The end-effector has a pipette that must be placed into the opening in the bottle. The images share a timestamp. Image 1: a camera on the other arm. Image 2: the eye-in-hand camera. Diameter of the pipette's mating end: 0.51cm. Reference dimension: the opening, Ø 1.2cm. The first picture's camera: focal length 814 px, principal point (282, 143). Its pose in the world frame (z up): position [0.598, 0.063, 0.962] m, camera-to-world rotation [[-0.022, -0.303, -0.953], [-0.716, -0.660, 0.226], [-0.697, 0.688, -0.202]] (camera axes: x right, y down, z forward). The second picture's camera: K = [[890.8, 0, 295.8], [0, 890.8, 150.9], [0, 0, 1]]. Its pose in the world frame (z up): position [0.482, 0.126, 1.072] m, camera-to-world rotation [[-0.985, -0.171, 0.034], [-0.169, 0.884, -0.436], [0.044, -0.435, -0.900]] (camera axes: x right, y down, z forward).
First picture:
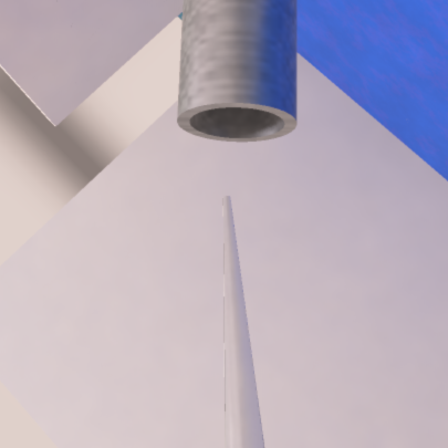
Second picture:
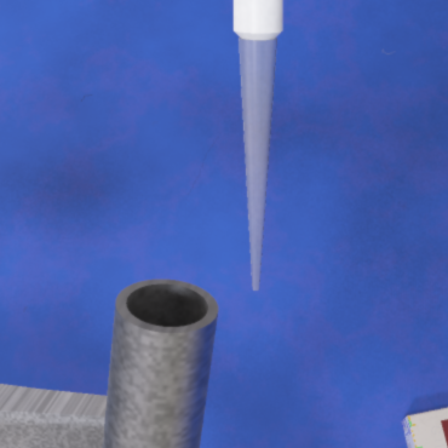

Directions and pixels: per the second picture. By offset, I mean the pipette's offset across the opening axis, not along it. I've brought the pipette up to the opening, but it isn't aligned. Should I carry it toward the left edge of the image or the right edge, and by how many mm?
The left edge, 12.3 mm
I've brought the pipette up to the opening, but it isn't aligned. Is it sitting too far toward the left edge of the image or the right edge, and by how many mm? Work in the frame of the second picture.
The right edge, 12.3 mm
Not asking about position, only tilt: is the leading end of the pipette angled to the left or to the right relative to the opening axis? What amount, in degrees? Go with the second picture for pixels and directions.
right, 7.3°
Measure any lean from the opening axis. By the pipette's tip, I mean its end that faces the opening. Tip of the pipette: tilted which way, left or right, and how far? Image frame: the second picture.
7.3° to the right
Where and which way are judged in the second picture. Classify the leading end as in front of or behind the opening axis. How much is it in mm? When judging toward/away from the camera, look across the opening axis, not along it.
in front, 3.7 mm
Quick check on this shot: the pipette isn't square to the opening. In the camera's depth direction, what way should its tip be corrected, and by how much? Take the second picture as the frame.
Away from the camera, 7.0°
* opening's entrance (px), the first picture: (237, 123)
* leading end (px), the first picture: (226, 197)
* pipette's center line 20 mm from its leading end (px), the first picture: (237, 341)
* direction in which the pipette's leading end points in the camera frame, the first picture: [-0.10, -0.90, 0.43]
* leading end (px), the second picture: (255, 289)
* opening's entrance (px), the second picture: (167, 304)
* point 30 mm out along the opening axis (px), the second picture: (189, 112)
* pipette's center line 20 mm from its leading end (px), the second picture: (257, 152)
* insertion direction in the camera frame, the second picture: [-0.15, 0.93, 0.35]
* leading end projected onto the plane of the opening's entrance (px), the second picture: (250, 328)
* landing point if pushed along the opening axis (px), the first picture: (228, 153)
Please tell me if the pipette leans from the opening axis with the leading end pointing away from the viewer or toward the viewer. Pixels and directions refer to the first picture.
away
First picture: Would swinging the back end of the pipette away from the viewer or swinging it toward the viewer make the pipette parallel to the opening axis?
away
